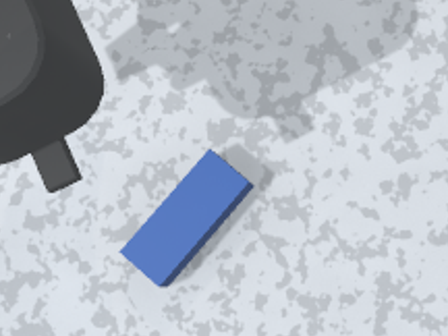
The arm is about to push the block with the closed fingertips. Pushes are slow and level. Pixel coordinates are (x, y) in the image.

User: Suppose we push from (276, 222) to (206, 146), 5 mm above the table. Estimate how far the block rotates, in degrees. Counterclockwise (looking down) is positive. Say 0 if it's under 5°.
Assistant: 50
